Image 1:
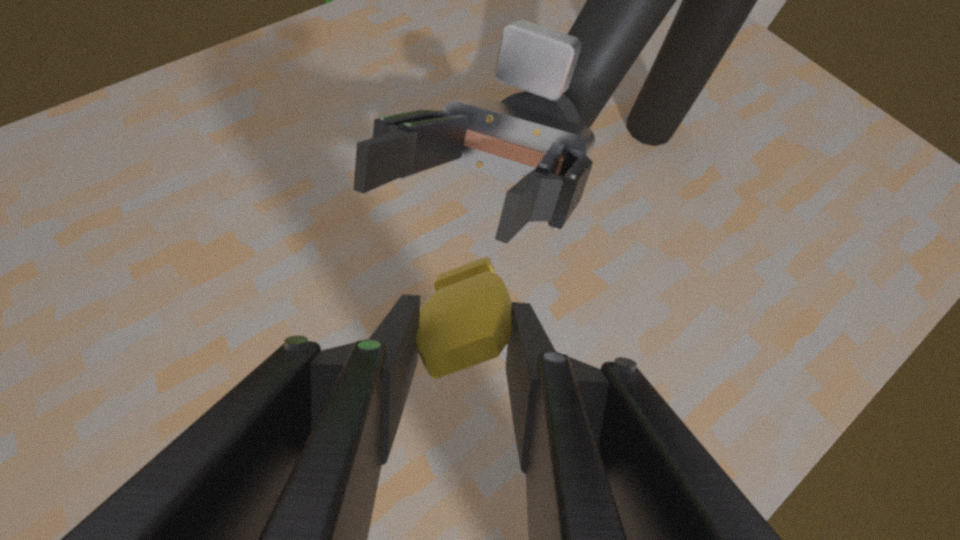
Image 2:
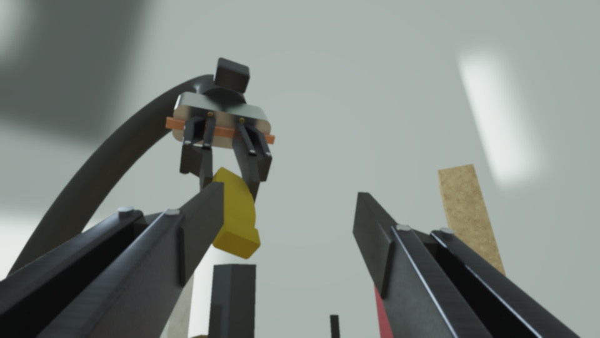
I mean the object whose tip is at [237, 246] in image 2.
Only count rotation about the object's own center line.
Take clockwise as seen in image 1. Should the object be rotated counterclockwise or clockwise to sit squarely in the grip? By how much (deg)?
26° clockwise
